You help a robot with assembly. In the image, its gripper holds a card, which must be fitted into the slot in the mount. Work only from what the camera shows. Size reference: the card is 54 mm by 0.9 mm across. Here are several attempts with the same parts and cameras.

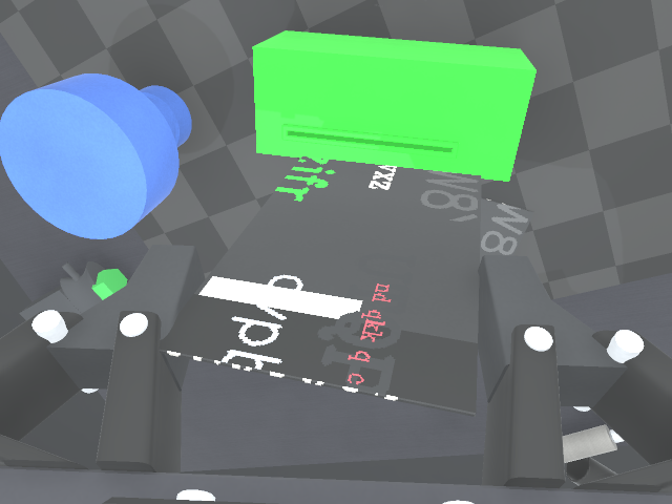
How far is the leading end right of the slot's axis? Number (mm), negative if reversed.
+8.7

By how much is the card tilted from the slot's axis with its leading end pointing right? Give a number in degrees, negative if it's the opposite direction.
+2.6
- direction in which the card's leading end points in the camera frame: [0.25, -0.54, 0.81]
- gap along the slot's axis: 16.6 mm

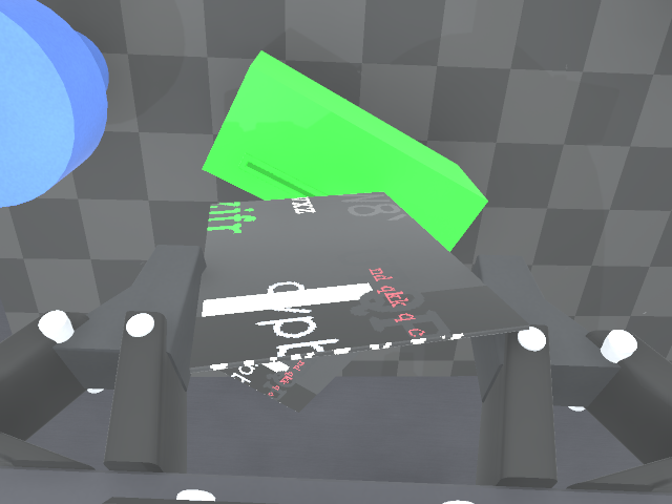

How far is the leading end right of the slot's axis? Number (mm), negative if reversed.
-7.8

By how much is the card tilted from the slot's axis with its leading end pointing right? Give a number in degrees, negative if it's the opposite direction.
-8.2

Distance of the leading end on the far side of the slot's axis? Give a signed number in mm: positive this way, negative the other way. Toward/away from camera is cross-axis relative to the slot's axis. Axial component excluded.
-3.4
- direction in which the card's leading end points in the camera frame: [-0.19, -0.37, 0.91]
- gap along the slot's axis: 4.0 mm

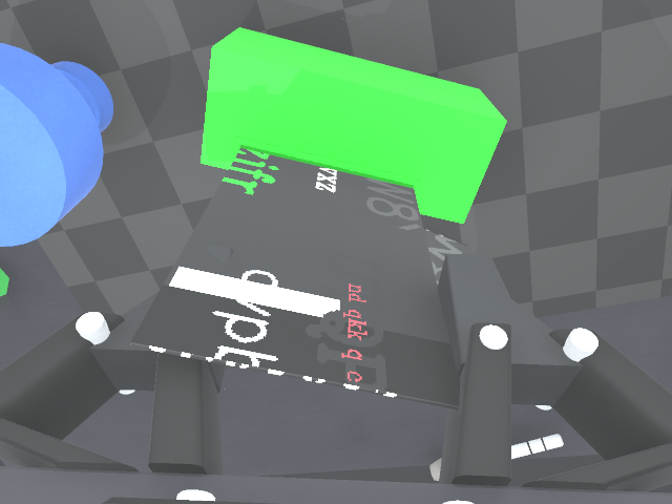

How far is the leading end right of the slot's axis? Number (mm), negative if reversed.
+0.2

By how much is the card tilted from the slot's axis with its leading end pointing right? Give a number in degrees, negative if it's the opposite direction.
0.0

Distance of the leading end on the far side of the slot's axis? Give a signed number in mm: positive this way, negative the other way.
+0.1
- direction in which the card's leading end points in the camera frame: [0.03, -0.52, 0.85]
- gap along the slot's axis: 1.1 mm

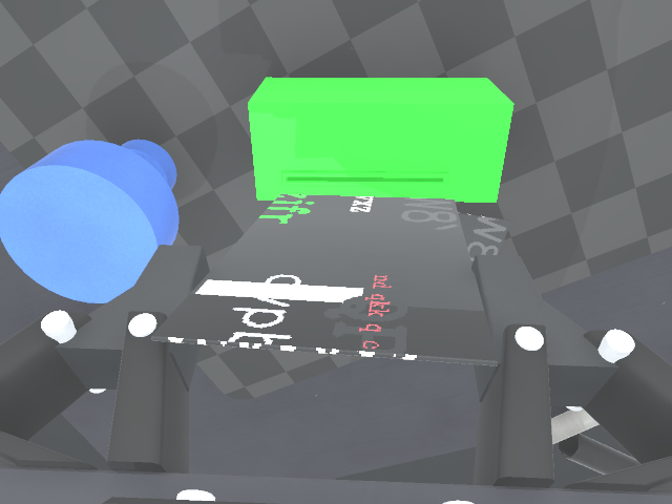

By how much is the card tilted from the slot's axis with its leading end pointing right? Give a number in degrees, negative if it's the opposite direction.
+5.7

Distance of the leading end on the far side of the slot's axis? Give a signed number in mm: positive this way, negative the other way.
-2.7
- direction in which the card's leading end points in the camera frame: [0.14, -0.37, 0.92]
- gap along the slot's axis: 20.1 mm

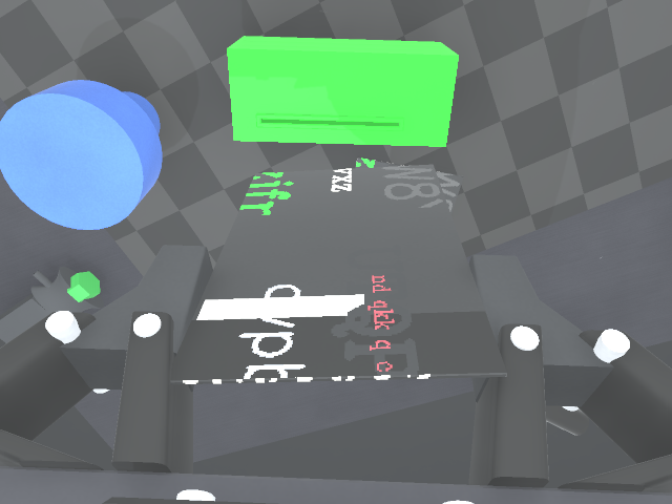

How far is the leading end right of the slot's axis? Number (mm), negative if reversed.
+4.6

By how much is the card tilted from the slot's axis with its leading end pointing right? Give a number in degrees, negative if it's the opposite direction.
+1.8

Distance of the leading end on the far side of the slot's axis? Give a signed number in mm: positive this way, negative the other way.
+0.1
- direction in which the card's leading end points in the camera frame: [0.03, -0.52, 0.85]
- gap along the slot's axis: 51.8 mm

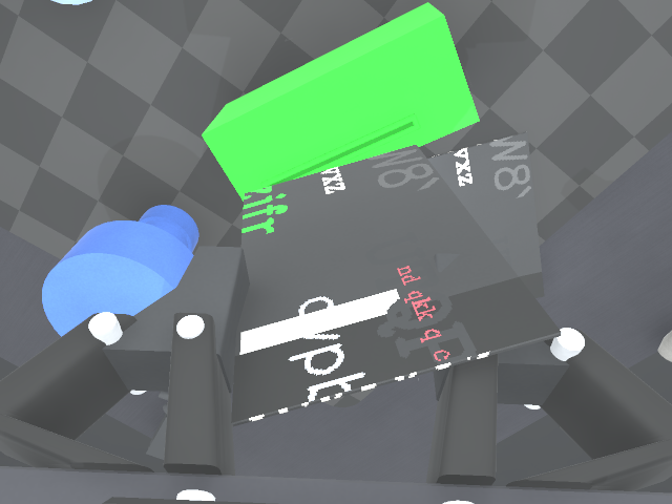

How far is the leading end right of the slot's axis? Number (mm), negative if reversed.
-2.1

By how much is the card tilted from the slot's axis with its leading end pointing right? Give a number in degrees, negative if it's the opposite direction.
-9.4

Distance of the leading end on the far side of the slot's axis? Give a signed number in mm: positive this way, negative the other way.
-3.5
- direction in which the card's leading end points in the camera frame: [-0.13, -0.52, 0.84]
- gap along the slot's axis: 20.1 mm

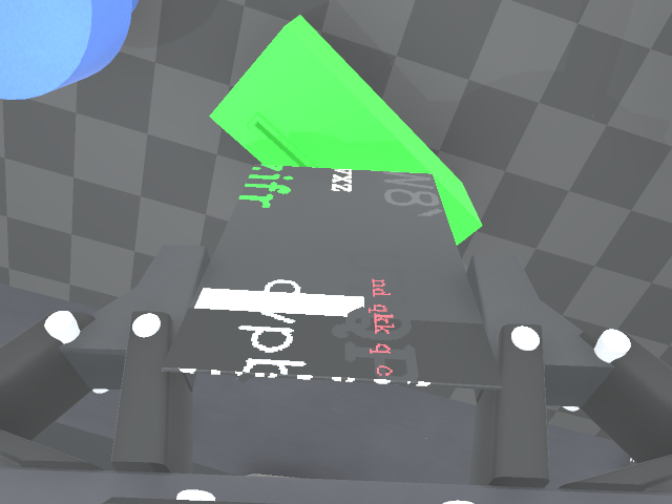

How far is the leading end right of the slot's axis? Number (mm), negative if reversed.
+5.8

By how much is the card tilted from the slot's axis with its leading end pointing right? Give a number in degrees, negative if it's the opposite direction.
-0.9

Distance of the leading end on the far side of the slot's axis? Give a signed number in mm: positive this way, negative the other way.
-6.8
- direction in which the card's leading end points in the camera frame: [0.03, -0.52, 0.85]
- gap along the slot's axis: 2.8 mm

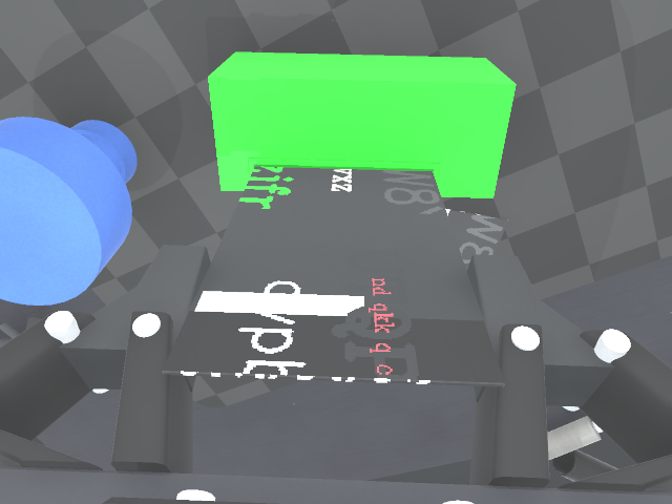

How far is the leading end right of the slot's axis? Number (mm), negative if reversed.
0.0

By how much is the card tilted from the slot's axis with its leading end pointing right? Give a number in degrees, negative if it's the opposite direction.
0.0

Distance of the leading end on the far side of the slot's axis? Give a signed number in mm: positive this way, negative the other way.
0.0
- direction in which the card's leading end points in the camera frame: [0.03, -0.52, 0.85]
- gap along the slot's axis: 0.1 mm
